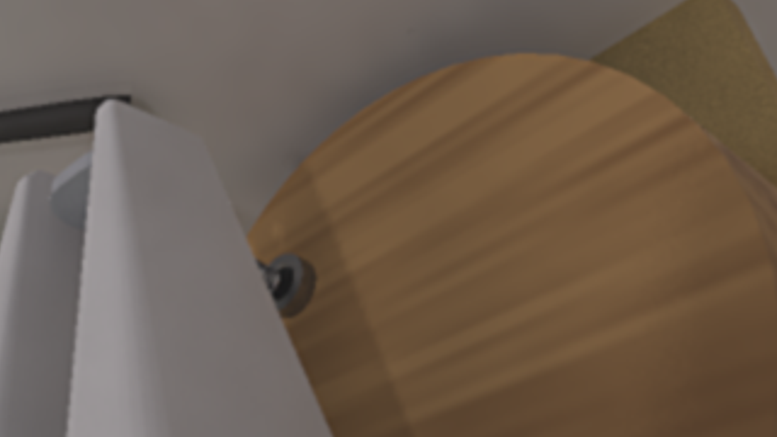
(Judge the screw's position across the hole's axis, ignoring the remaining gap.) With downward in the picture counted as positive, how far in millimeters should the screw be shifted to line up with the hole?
-0.9 mm
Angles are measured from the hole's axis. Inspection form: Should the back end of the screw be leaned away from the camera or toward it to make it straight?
The back end should be leaned 2.1° away from the camera.
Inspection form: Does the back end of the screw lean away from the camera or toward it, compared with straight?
The back end leans 2.1° toward the camera.
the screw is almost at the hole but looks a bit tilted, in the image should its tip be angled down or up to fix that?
its tip should be angled up.
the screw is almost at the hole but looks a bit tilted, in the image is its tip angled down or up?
its tip is angled down.
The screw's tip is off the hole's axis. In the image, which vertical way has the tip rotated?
Down
